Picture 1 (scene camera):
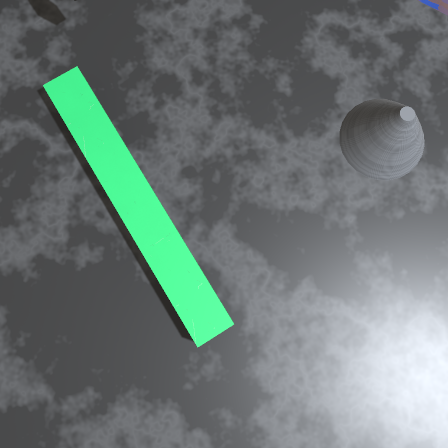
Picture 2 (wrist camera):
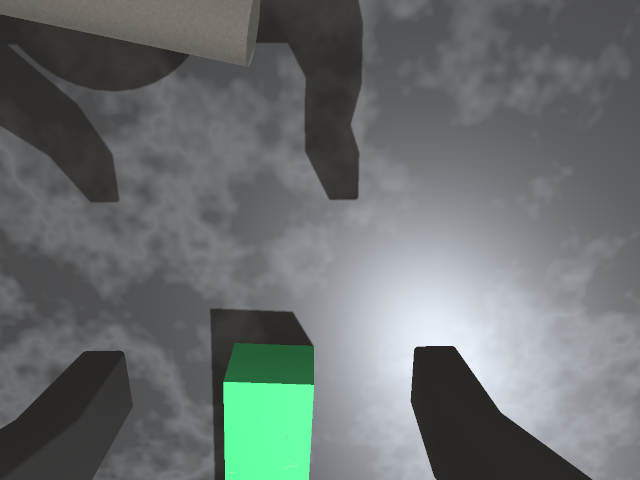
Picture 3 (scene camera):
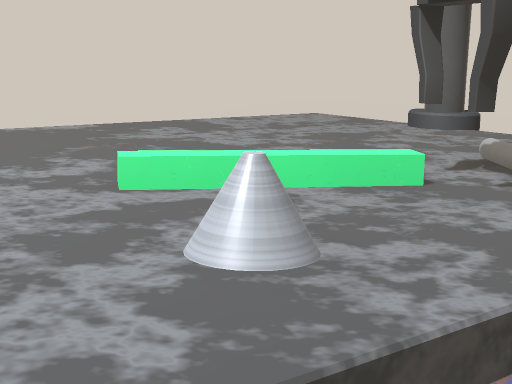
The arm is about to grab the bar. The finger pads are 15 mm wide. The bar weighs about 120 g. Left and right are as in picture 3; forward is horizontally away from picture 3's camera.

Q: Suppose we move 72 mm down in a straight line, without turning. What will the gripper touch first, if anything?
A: The table
